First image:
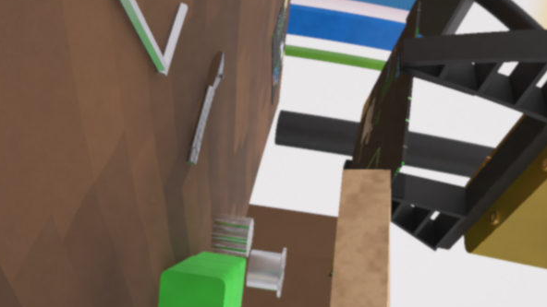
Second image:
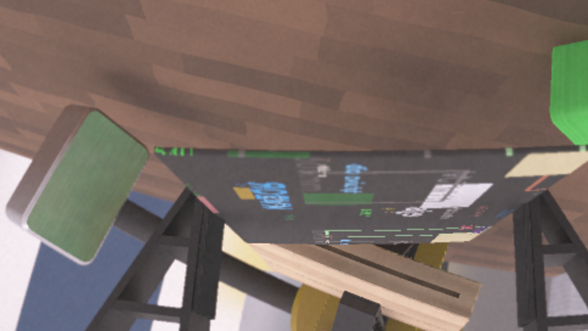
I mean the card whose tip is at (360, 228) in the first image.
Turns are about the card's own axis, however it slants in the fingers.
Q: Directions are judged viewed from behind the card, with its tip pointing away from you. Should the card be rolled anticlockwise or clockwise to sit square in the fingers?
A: Clockwise
